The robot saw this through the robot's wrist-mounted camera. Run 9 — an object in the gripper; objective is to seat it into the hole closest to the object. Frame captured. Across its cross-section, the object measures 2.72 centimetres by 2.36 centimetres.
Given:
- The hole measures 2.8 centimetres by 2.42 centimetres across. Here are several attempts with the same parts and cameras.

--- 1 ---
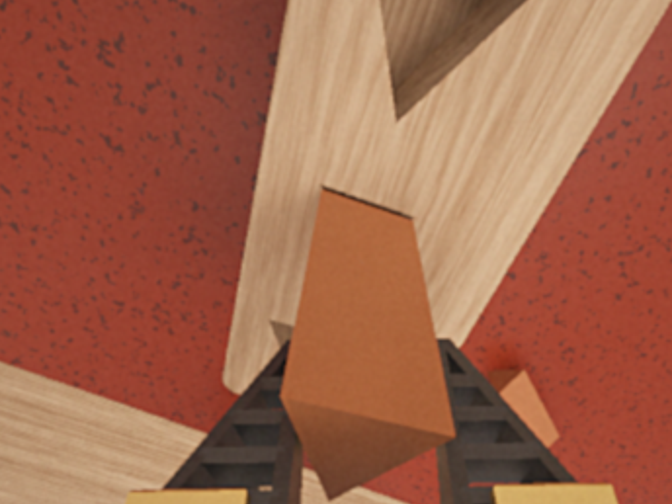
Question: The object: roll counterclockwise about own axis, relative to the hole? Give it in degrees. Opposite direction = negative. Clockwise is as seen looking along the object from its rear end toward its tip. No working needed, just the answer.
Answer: 0.0
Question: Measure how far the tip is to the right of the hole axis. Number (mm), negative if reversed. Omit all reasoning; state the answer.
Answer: 0.0
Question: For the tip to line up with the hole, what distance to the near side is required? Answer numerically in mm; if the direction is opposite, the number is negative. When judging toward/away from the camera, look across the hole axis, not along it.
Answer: 0.1
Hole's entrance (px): [359, 228]

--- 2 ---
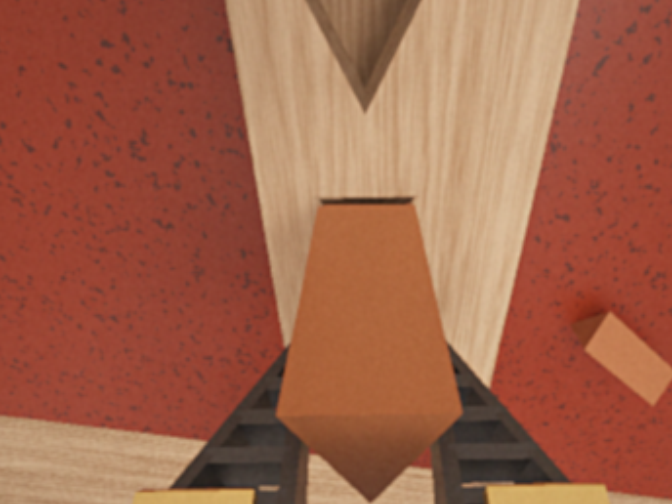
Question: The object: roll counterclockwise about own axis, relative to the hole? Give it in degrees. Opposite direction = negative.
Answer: 0.0
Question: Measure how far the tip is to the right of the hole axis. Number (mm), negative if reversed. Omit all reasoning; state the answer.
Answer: 0.0
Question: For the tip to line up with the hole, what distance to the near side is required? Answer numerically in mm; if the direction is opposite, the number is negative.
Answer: 0.0
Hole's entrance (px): [366, 225]

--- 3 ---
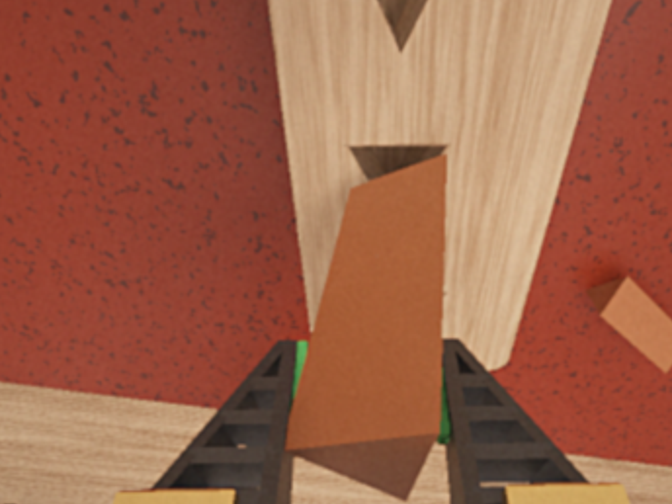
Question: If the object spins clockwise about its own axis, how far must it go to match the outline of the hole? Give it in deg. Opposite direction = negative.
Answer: 22.8
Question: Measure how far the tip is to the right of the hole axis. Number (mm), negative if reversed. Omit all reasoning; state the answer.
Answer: 2.0
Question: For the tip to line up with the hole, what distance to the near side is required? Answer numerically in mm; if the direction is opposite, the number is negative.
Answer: 1.6
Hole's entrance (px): [396, 176]

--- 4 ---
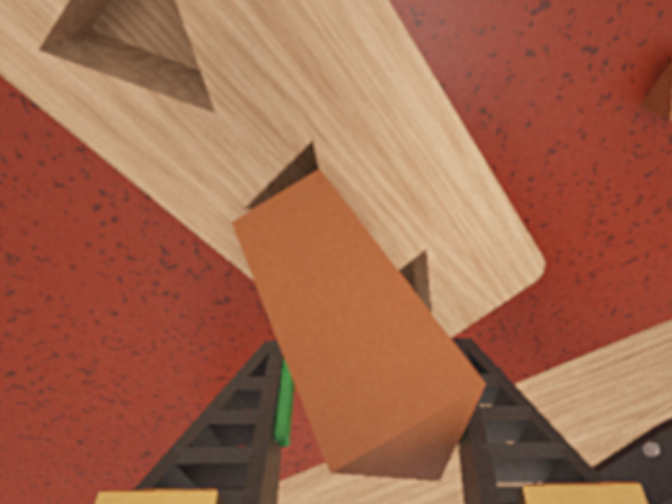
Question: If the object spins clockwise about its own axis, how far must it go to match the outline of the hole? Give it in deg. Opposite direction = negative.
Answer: -17.2
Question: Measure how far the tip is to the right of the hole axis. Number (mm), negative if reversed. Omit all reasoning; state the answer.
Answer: -2.3
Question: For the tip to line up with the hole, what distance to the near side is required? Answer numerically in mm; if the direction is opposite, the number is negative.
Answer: 1.1
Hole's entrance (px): [297, 197]
